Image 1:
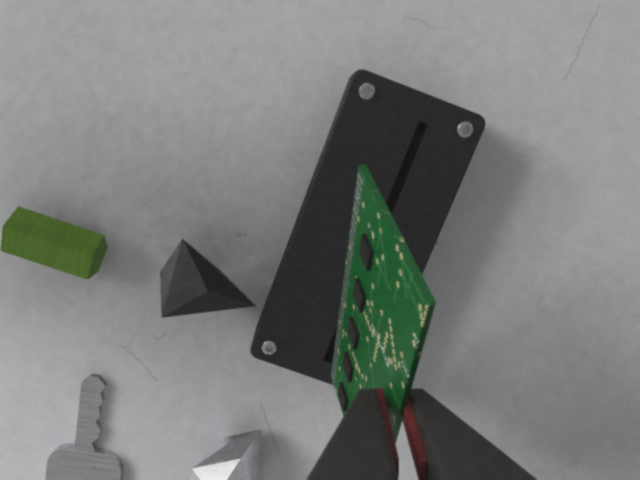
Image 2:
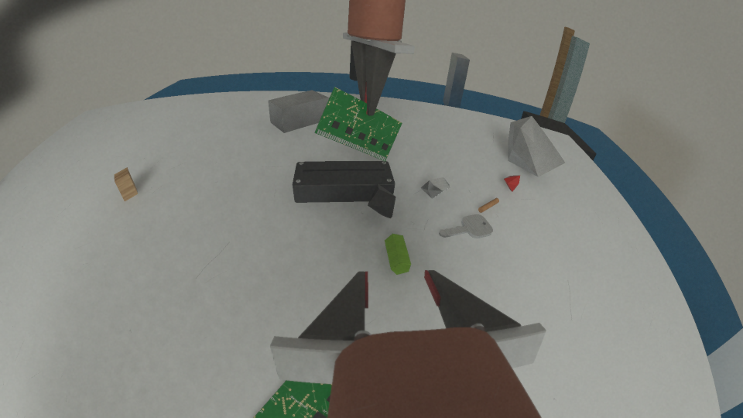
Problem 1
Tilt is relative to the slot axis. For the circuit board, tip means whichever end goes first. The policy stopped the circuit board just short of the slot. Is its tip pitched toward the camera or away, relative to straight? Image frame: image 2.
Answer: Its tip is pitched toward the camera.

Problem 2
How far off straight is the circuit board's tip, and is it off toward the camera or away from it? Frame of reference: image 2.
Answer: 27°, toward the camera

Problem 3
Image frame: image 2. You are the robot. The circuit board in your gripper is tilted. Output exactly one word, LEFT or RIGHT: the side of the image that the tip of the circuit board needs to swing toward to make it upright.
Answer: RIGHT

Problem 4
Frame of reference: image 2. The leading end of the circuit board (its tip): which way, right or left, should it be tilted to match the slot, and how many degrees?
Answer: Right, 21°

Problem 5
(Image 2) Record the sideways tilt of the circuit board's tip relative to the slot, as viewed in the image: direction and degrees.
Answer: Left, 21°

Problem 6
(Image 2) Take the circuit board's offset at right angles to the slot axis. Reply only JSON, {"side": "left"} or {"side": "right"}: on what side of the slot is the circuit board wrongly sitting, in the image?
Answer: {"side": "right"}

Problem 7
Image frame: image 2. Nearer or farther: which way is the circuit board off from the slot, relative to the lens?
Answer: Nearer

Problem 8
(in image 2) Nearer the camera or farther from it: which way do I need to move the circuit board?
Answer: Farther from it.
